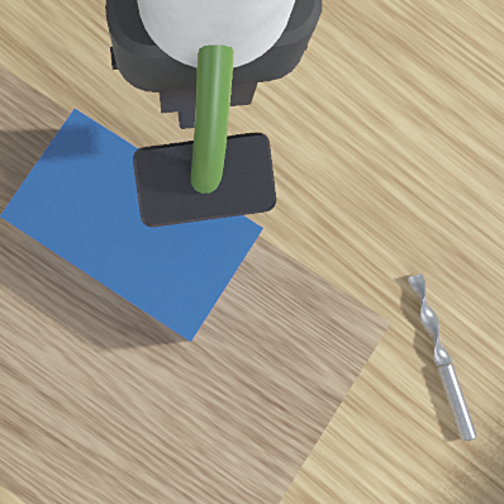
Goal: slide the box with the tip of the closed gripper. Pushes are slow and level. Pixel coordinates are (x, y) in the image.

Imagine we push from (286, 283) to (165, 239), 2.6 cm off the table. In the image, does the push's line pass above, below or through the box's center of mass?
Through it

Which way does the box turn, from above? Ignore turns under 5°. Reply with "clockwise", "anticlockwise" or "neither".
neither
